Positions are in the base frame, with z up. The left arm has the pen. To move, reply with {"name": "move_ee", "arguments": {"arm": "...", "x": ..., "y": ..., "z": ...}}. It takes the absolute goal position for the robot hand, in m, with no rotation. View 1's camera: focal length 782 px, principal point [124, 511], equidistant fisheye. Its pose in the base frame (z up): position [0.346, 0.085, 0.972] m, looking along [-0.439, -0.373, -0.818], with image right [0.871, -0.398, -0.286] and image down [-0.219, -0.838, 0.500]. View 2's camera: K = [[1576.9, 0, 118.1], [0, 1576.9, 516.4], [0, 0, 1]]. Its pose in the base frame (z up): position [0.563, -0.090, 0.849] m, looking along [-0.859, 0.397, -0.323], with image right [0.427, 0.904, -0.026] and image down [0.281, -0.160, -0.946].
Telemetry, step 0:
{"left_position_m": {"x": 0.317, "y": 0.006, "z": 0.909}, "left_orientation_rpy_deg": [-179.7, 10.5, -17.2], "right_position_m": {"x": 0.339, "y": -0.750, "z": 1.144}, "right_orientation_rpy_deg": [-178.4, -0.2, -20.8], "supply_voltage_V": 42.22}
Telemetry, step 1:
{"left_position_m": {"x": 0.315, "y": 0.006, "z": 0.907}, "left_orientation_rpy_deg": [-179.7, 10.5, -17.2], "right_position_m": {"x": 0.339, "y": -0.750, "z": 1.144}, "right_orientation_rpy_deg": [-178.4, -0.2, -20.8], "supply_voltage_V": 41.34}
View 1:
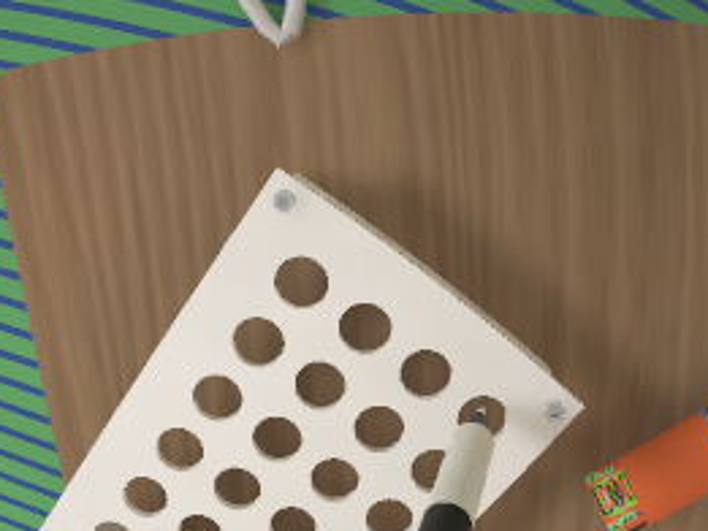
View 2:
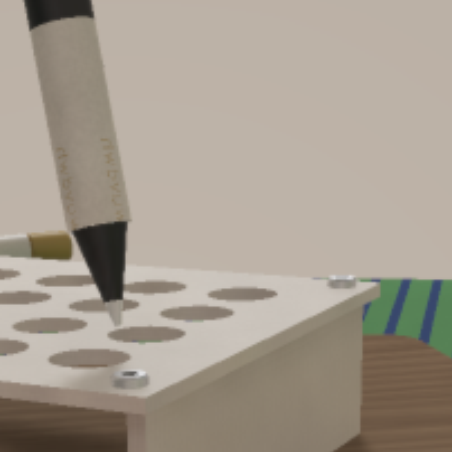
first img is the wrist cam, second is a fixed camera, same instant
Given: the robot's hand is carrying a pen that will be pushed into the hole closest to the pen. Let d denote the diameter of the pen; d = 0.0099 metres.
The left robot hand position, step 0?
{"x": 0.317, "y": 0.006, "z": 0.909}

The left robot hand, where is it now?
{"x": 0.315, "y": 0.006, "z": 0.907}

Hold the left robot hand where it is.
{"name": "move_ee", "arguments": {"arm": "left", "x": 0.315, "y": 0.006, "z": 0.907}}
